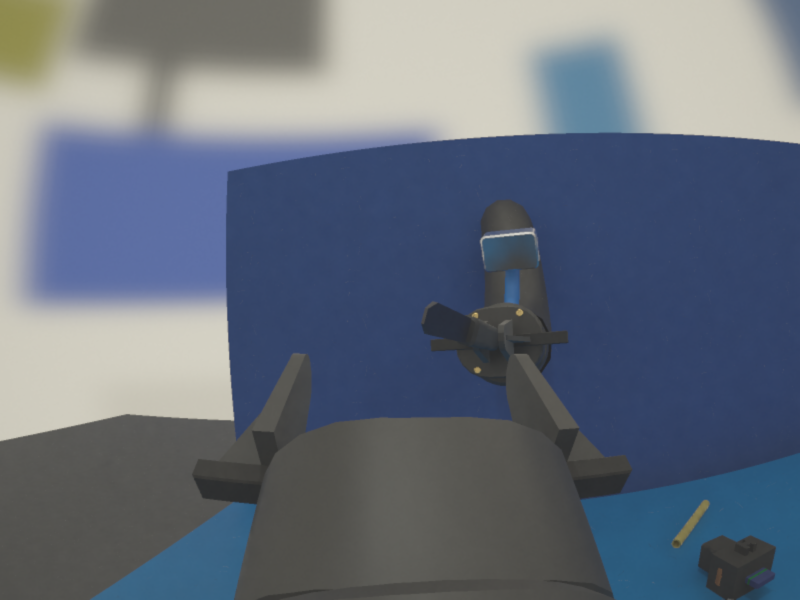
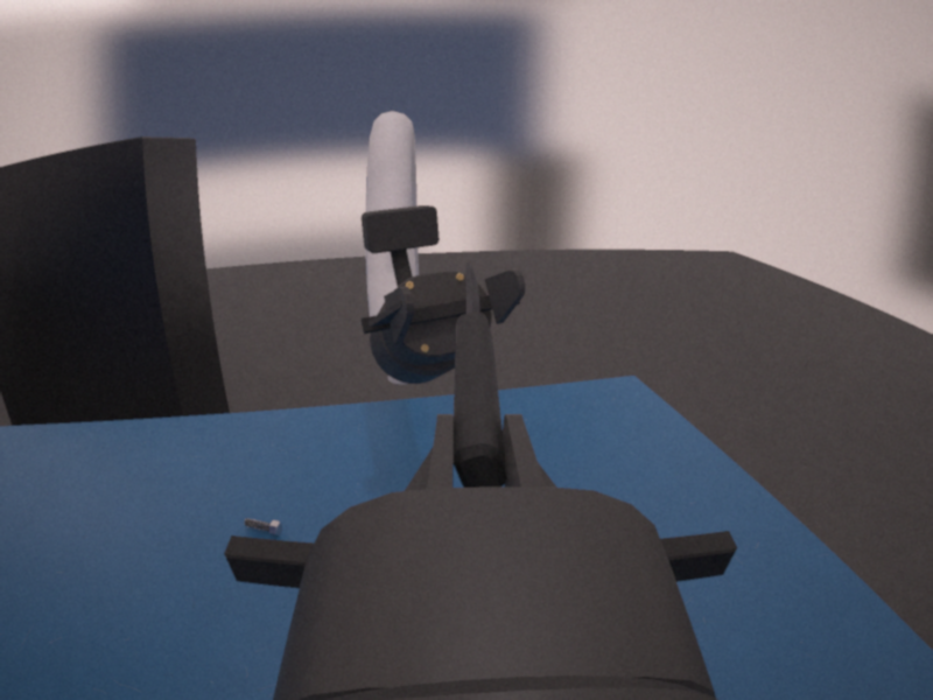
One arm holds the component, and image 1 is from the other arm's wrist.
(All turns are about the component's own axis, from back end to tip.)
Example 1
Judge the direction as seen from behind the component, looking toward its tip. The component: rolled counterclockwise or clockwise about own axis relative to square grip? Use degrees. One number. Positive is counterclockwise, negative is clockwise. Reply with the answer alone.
+17.6
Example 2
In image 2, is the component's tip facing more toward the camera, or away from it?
Away
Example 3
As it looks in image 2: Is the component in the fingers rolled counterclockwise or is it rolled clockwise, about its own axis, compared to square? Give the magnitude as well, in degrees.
17.6 deg counterclockwise
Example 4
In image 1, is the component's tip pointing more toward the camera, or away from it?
Toward
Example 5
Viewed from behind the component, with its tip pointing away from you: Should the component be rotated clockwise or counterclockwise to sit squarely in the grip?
Clockwise
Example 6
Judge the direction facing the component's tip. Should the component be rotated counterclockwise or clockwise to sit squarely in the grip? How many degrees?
17.6 deg counterclockwise
